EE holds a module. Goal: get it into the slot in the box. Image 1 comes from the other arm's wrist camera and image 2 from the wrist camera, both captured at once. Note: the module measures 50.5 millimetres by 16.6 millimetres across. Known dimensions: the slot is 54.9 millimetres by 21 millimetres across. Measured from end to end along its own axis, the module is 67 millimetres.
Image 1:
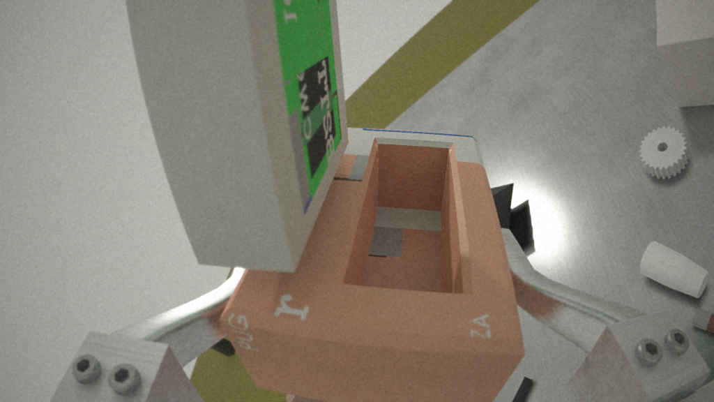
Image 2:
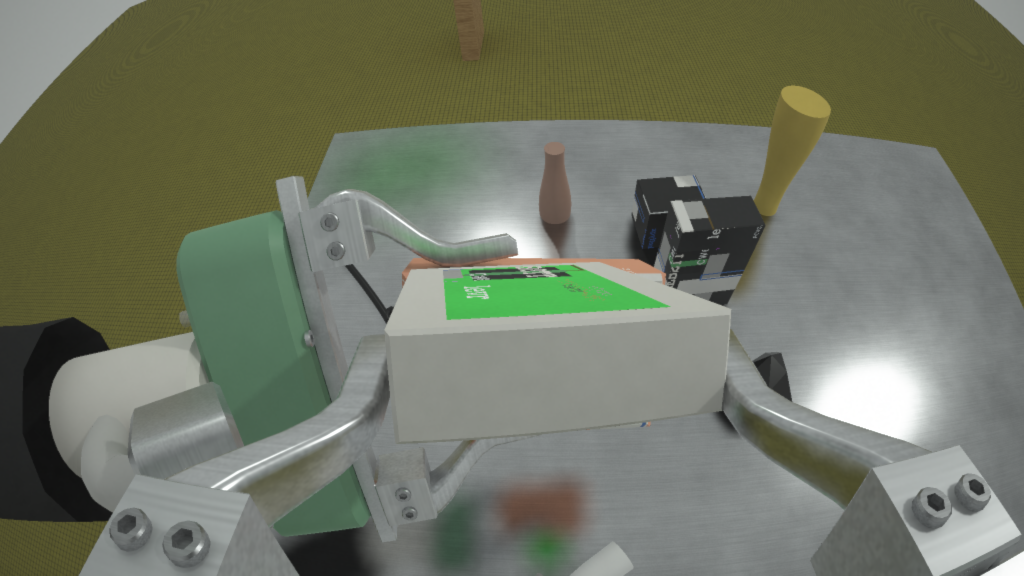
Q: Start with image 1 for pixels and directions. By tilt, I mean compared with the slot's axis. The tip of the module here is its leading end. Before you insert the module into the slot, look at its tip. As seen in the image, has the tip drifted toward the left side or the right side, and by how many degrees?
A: The right side, 2 degrees
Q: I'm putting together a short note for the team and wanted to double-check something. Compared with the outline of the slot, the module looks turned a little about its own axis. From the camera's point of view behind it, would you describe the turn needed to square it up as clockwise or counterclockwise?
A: Clockwise
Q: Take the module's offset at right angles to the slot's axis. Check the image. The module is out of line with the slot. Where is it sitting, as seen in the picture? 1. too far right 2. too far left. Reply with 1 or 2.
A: 2
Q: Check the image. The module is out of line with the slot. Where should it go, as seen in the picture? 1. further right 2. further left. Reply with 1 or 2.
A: 1
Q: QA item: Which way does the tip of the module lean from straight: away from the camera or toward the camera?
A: The tip leans 5° toward the camera.
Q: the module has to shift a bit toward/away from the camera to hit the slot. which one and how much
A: away, 4.8 mm
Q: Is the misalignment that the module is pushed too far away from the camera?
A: No
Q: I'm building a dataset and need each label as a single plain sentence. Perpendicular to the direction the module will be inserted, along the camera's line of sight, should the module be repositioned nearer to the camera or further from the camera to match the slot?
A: It should be repositioned further from the camera.
